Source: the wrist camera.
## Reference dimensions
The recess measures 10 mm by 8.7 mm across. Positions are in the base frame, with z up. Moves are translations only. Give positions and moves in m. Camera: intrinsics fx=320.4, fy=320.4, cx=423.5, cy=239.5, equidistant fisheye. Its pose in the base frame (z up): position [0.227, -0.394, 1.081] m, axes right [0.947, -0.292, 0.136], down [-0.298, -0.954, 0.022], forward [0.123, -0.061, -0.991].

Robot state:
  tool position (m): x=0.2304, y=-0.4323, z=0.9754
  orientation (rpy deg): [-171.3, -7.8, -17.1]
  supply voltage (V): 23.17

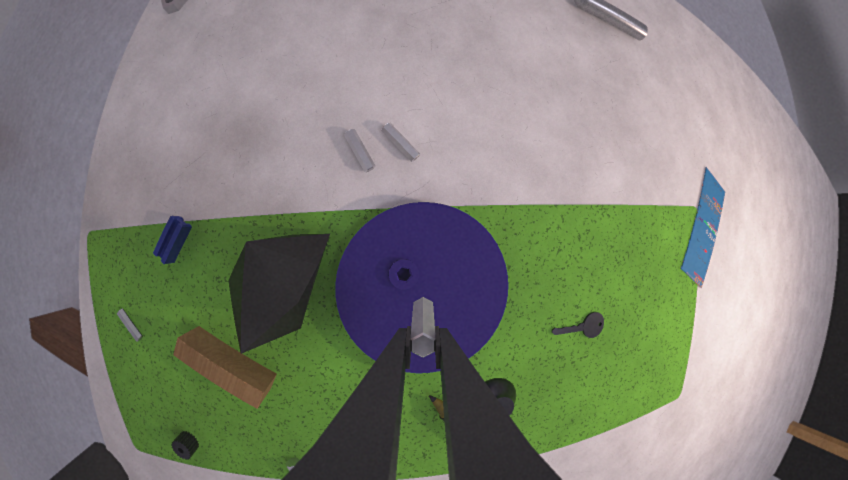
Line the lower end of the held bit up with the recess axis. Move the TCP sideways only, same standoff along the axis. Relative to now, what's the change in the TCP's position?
x=-0.0008, y=0.0028, z=0.0000

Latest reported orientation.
[-171.3, -7.8, -17.1]
